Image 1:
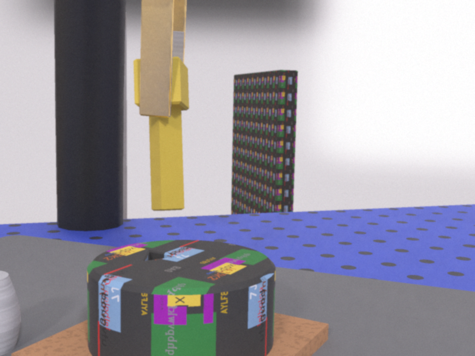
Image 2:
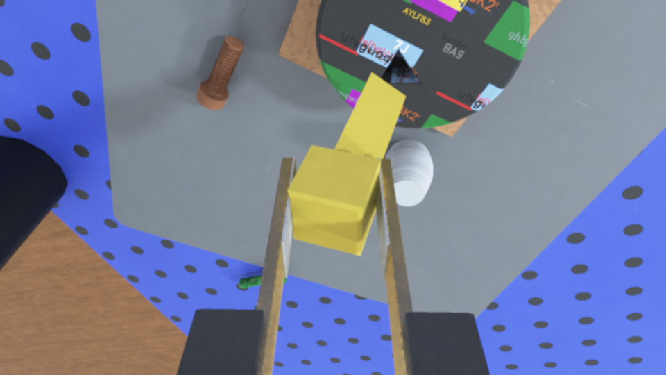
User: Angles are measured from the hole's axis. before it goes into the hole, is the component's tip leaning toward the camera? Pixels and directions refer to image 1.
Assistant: yes
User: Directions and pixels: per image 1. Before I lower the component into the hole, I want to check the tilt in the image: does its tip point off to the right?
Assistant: Yes
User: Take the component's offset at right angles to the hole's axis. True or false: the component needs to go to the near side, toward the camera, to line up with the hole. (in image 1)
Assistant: True
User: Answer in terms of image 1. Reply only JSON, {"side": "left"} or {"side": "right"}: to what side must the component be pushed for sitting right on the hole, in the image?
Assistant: {"side": "left"}
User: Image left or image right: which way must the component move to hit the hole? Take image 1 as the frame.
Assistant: Image left
